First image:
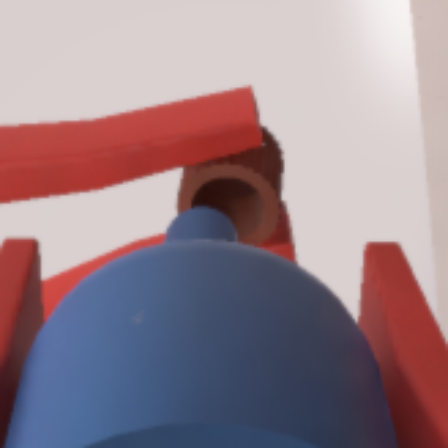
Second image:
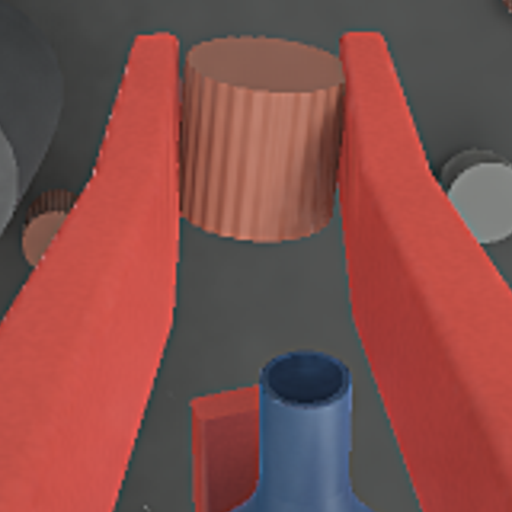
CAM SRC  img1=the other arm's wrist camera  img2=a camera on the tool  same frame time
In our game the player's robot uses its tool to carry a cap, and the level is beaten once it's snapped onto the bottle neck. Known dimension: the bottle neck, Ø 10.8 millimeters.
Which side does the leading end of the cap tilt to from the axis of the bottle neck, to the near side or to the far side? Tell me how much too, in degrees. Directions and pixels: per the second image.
near side, 8°
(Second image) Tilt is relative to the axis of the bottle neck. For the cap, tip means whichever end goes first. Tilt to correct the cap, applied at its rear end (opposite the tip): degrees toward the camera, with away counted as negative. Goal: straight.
8°
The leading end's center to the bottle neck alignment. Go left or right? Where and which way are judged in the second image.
right
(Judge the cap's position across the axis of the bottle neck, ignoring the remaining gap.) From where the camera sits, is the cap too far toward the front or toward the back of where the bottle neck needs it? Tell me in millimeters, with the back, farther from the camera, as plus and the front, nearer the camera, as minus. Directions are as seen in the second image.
+3 mm
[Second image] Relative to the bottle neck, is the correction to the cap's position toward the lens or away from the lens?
Toward the lens
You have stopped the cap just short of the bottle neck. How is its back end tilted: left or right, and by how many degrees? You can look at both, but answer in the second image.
Right, 6°
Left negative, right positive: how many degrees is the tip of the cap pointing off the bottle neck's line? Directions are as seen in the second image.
-6°
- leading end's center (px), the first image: (228, 209)
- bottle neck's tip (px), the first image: (201, 240)
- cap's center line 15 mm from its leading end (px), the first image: (234, 164)
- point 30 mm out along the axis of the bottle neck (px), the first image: (201, 164)
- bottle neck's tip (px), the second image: (305, 378)
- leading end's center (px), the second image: (253, 206)
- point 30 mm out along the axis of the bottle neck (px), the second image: (308, 154)
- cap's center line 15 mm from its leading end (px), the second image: (266, 76)
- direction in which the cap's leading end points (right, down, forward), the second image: [-0.11, 0.93, 0.34]
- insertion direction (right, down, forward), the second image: [-0.01, 0.88, 0.47]
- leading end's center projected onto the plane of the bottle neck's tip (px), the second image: (255, 363)
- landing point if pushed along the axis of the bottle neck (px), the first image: (230, 269)
